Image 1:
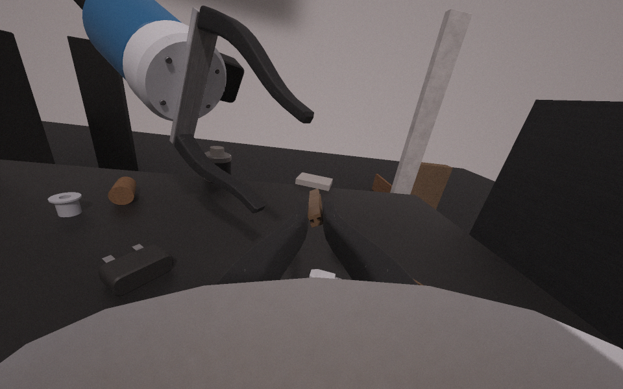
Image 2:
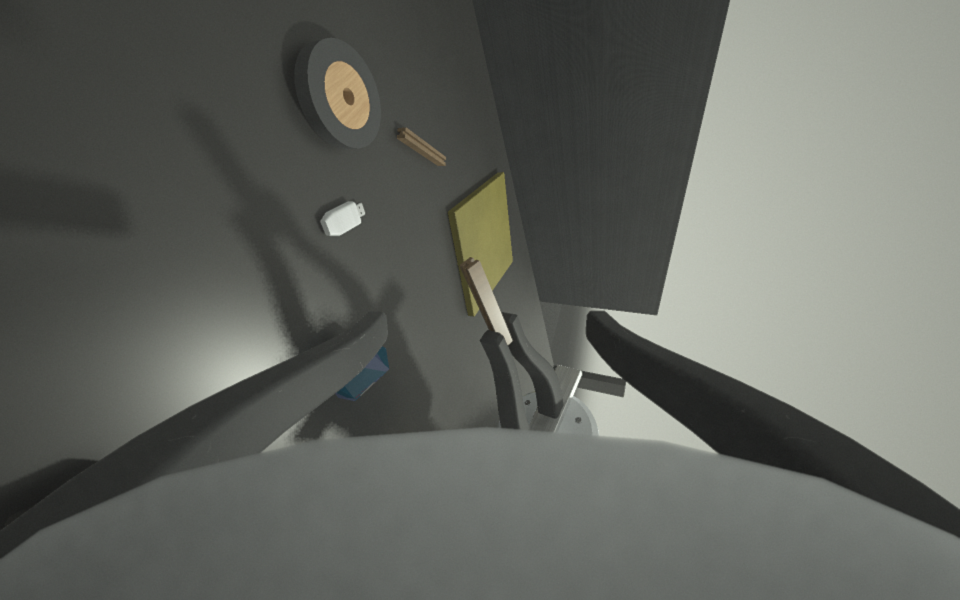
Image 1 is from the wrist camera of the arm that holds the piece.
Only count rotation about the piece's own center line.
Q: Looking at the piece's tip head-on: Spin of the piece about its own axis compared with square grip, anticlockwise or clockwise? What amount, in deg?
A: Clockwise, 18.1 degrees
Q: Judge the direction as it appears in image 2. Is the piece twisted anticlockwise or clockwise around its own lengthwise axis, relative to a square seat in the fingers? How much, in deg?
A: Clockwise, 18.1 degrees
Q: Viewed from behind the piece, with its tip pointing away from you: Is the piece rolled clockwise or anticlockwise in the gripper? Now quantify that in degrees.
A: Anticlockwise, 18.1 degrees
